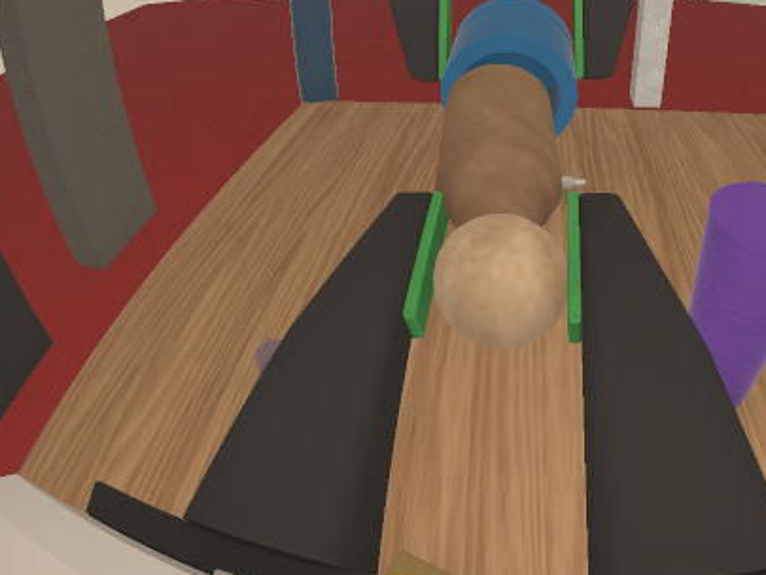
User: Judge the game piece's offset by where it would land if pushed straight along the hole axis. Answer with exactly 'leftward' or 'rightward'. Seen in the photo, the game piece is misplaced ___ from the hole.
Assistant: leftward
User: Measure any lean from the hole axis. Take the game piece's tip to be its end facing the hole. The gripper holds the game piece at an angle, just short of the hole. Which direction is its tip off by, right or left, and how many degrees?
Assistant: Left, 4 degrees
